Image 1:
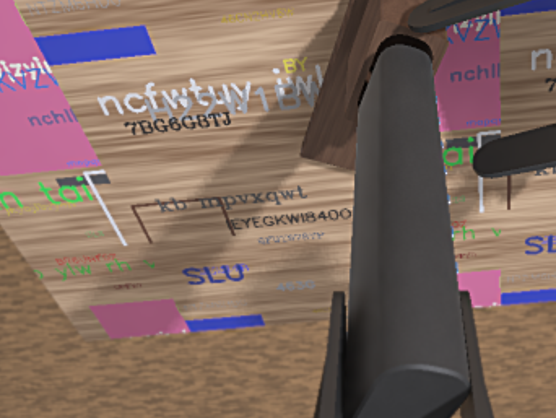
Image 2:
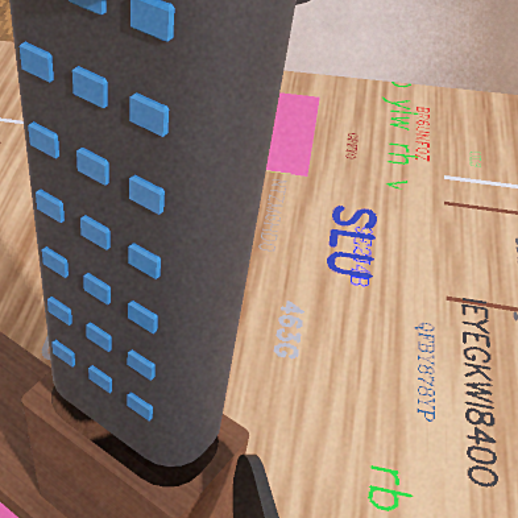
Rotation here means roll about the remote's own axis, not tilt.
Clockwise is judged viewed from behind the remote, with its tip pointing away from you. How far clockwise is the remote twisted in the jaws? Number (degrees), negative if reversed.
+19
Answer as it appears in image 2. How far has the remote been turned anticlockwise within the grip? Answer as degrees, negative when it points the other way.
-19
